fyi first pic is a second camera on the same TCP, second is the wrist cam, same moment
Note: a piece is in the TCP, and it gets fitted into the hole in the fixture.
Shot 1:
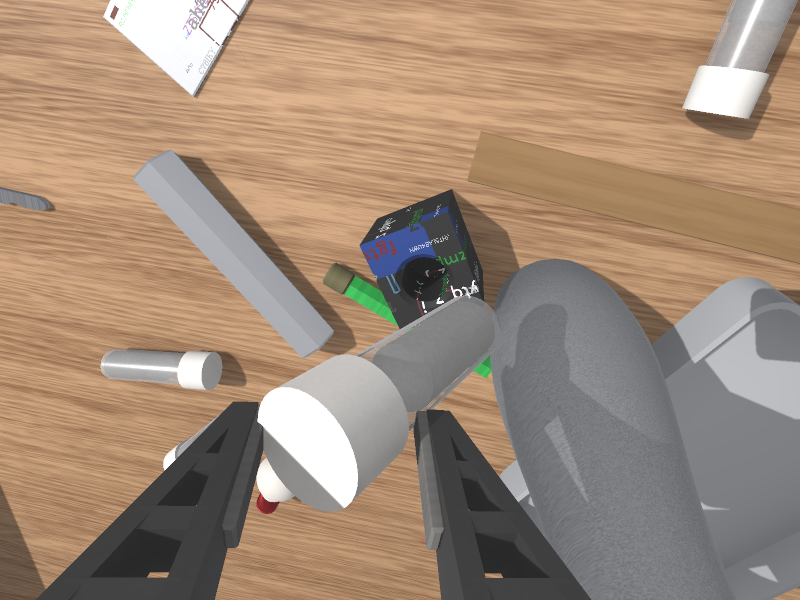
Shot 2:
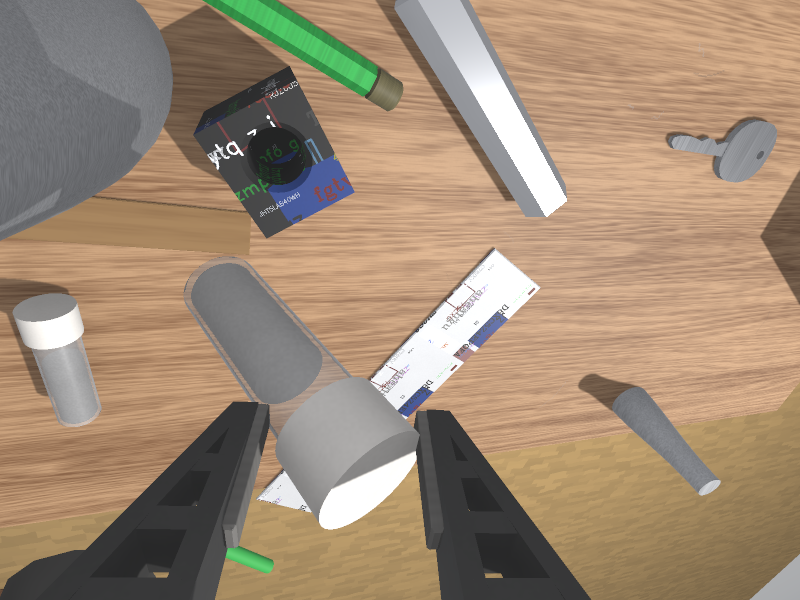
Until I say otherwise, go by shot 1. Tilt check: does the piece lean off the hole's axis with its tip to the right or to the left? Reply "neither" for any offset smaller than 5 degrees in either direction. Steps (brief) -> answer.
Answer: Tip at [471, 326]
50 mm back along its center line: [322, 436]
If it were straight, that would be at [469, 517]
The difference has a component of 157.6 px to the left
At about 7.41 px/mm, that's 157.6 / 7.41 = 21.3 mm
Its tail end leans asin(21.3 / 50) = 25° that way, so its tip points to the right
Answer: right
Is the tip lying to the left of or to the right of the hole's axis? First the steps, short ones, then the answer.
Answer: Tip at [471, 326], hole at [424, 282]
Gap along the axis ≈ 48.3 mm
Pushed straight in, it lands at [471, 252]
Its miss has a component of 43.0 px to the right
Scale that way ≈ 3.02 px/mm
Offset = 43.0 / 3.02 = 14.2 mm
Answer: right
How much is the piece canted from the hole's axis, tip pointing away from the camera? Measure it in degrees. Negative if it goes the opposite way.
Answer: 6
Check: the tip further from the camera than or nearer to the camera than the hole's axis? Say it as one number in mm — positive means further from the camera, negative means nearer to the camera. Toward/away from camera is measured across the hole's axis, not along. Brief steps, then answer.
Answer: Shot 1: tip at [471, 326], hole at [424, 282]
Shot 2: tip at [219, 285], hole at [277, 158]
Let g be the gap along the axis, d the offset away from shot 1's camera, and s the offset to the right in shot 1
s ≈ 14.2 mm
In shot 1 it looks 7.5 mm out along the axis: 0.42 g + 0.9 d - 0.1 s = 7.5
In shot 2 it looks 24.5 mm out along the axis: 0.27 g - 0.96 d - 0.06 s = 24.5
Solving: g = 48.6 mm, d = -12.8 mm
Answer: -12.8
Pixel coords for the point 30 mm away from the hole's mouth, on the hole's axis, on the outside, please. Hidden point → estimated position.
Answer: [414, 325]
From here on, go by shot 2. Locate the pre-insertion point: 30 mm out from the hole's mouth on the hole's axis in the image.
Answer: [281, 195]
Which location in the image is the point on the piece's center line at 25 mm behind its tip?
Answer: [277, 358]
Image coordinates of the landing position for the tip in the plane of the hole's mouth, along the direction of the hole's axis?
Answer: [230, 201]
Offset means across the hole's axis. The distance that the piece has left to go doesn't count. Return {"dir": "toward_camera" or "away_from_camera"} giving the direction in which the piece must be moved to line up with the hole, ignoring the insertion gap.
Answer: {"dir": "toward_camera"}
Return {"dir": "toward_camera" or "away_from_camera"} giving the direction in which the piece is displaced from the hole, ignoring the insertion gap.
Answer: {"dir": "away_from_camera"}
